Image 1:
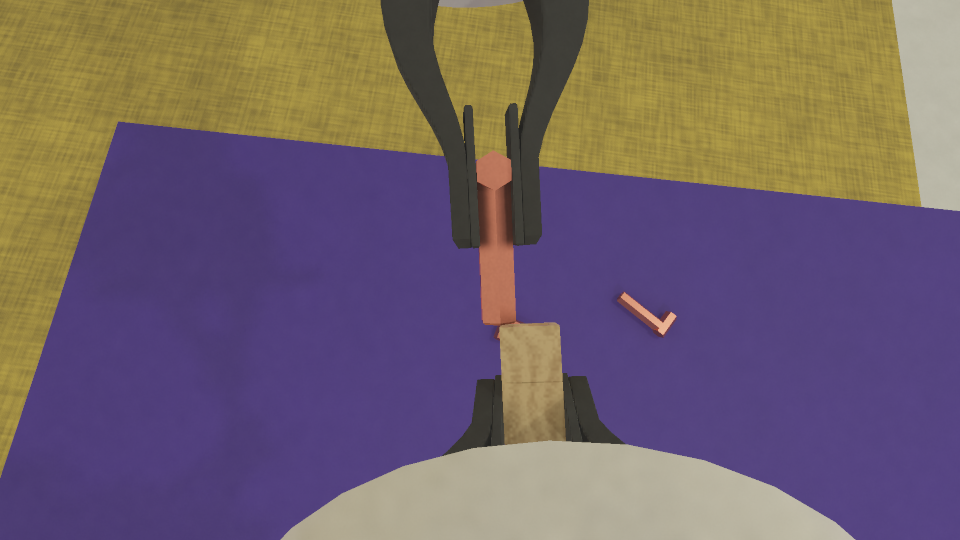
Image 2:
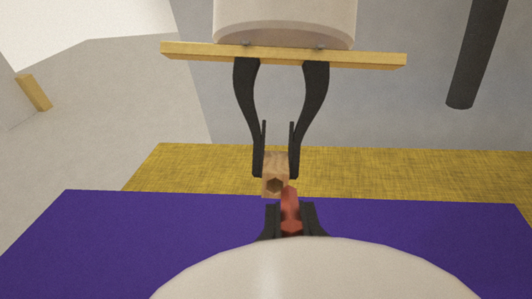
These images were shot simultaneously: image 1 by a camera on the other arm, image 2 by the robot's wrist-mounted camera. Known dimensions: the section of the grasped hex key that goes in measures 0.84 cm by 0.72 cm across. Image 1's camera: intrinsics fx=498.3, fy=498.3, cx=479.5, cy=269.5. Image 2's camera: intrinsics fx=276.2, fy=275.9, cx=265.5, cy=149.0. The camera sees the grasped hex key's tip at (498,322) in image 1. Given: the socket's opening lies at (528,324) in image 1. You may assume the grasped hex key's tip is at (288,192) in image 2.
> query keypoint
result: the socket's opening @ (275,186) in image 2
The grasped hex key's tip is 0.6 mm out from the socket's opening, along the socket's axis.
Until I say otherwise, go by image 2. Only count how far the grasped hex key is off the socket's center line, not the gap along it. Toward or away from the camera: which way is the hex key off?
Away from the camera
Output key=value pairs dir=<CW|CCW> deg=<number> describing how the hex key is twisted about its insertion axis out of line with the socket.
dir=CCW deg=7.4
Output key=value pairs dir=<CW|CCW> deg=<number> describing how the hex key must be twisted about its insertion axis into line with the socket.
dir=CW deg=7.4
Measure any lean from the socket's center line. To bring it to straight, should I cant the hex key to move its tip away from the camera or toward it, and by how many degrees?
Tip toward the camera, 7.4°
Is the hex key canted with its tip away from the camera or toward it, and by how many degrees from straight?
Tip away from the camera, 7.4°
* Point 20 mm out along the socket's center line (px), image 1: (524,232)
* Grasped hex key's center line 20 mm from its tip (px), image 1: (494,231)
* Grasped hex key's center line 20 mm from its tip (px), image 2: (290,216)
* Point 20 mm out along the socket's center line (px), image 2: (274,214)
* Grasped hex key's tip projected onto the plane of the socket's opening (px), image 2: (288,191)
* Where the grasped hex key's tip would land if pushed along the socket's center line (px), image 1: (498,325)
